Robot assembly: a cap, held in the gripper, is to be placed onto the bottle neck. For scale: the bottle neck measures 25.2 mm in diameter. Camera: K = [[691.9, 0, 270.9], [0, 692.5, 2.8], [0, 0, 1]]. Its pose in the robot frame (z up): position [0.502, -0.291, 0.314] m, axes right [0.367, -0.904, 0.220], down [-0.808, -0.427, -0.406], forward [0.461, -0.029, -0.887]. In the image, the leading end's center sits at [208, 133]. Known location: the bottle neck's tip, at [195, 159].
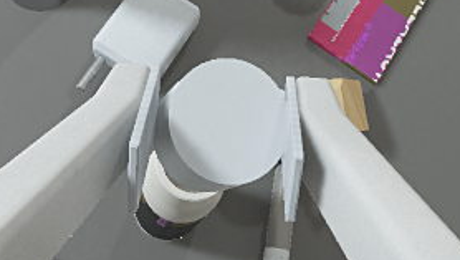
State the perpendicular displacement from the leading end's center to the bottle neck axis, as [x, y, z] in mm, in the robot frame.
[0.2, -0.6, 0.0]
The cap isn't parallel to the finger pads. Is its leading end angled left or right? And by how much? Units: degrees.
Left, 16°
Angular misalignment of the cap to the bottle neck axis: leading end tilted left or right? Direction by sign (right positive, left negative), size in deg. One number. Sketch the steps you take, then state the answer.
Leading end at [208, 133]
10 mm back along its center line: [219, 126]
If it were straight, that would be at [214, 123]
The difference has a component of 5.6 px right
At about 3.9 px/mm, that's 5.6 / 3.9 = 1.4 mm
Its rear end leans asin(1.4 / 10) = 8° that way, so its leading end points left
=> -8
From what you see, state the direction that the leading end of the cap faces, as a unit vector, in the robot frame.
[0.00, 0.16, -0.99]
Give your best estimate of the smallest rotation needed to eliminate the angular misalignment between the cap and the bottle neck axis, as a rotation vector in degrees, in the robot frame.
[-9, 0, 0]
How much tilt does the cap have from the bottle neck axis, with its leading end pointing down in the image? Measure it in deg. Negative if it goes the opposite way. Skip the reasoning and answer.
-3
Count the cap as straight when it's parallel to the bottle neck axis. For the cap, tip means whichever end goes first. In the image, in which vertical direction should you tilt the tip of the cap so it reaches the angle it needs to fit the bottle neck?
Down
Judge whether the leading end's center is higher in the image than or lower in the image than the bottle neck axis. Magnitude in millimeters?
Higher, 0.1 mm
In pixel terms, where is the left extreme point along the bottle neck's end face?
[156, 157]
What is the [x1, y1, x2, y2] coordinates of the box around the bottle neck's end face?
[156, 121, 234, 199]
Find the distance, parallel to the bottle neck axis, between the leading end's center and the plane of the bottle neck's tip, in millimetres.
Hard to tell when looking along the axis: probably 20 to 44 mm. A look from the side would help.
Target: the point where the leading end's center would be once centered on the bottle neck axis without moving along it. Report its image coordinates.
[211, 133]
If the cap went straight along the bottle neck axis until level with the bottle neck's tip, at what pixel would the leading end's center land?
[193, 159]
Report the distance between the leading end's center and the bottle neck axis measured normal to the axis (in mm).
0.7 mm
